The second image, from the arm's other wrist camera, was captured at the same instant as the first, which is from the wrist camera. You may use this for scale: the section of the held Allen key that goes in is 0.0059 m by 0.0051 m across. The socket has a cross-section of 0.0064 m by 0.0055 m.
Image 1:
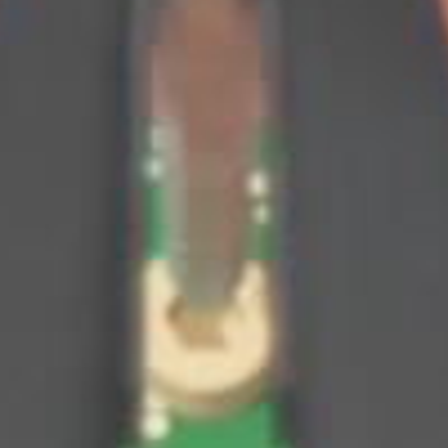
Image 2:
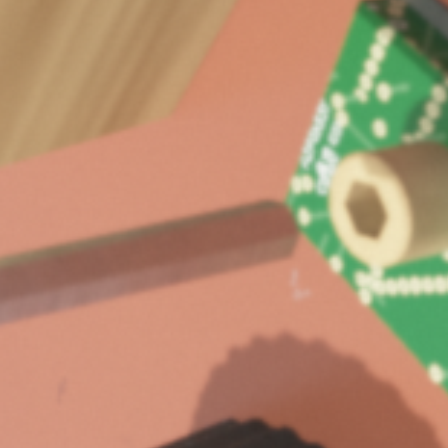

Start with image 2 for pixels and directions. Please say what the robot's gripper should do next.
It's lined up and straight, so push it straight in.
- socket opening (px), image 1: (205, 314)
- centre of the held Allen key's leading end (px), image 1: (207, 276)
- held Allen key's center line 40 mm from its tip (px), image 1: (207, 71)
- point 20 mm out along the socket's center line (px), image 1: (205, 229)
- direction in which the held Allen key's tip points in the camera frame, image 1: [0.00, 0.53, 0.85]
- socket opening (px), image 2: (365, 210)
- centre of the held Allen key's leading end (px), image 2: (283, 227)
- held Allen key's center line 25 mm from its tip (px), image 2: (48, 279)
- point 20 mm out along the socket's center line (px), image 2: (186, 249)
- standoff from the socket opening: 9.5 mm
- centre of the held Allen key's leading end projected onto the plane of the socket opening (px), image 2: (366, 209)
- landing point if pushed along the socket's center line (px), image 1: (207, 314)
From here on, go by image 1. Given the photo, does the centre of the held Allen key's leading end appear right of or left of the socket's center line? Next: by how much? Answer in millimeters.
right, 0.1 mm
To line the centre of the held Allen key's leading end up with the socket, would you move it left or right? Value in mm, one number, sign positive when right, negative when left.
-0.1
